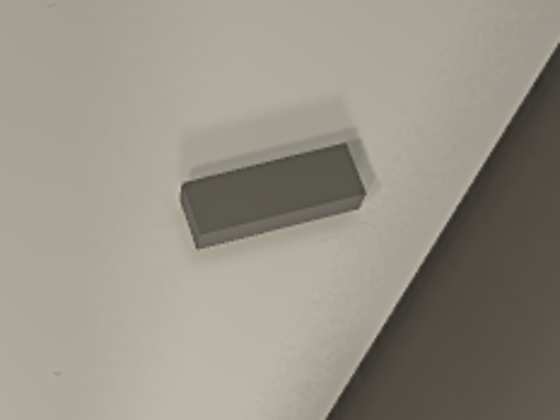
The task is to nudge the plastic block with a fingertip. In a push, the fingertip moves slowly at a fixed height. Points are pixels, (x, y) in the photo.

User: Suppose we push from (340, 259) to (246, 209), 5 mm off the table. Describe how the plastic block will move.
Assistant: It slides, and turns clockwise by about 20° (seen from above).
